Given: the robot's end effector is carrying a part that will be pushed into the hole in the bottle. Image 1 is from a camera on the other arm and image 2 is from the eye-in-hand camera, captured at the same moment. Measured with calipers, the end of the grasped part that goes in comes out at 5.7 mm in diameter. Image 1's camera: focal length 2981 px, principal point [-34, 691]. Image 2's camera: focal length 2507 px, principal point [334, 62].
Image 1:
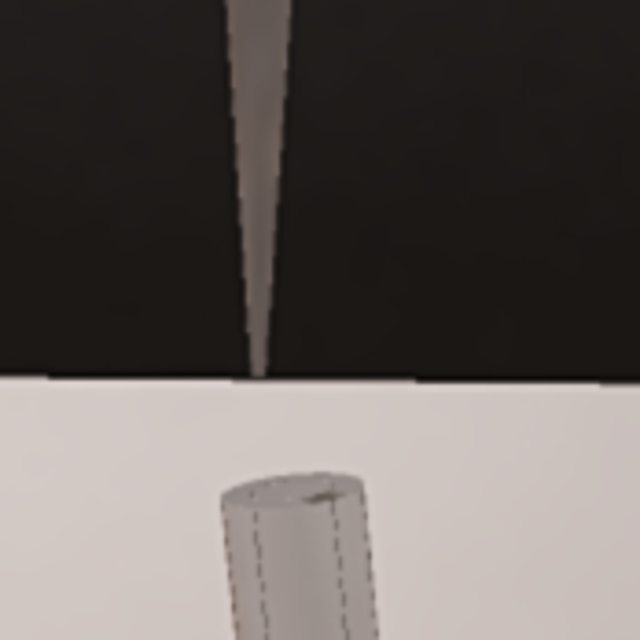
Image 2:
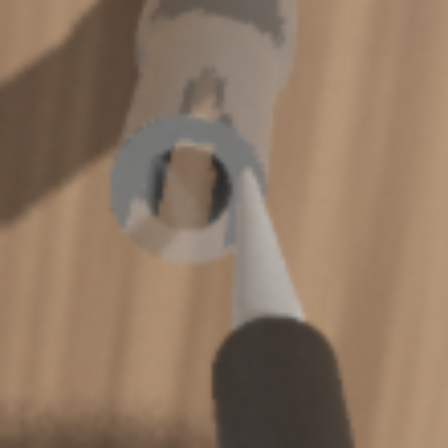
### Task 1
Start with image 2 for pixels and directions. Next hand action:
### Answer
Tilt the part's tail end 6° left and 4° to the near side, pivoting on its tip. Shift the part 4 mm left and 5 mm to the far side. Then guide it straight in.
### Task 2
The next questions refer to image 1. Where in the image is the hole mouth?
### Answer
[291, 490]
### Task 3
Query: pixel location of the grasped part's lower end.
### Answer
[258, 376]
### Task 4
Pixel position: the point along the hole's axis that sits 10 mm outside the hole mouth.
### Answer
[280, 379]
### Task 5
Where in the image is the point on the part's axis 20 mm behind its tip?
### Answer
[258, 150]
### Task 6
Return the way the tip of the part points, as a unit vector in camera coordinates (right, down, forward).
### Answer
[0.02, 0.97, 0.24]
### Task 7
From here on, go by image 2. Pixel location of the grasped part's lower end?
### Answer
[246, 175]
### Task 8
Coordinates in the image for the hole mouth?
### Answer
[187, 189]
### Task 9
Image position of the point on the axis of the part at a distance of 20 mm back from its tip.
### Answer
[261, 279]
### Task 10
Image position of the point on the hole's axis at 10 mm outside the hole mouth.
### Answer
[180, 227]
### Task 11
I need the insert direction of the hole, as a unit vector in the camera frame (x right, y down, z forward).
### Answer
[0.00, -0.24, 0.97]
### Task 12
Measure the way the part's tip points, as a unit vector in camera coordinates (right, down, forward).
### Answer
[-0.09, -0.32, 0.94]
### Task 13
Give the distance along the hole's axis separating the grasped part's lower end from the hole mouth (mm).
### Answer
9
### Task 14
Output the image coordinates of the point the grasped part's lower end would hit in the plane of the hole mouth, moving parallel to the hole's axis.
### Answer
[250, 142]
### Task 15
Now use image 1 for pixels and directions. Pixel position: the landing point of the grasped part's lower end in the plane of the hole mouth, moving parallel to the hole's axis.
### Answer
[268, 477]
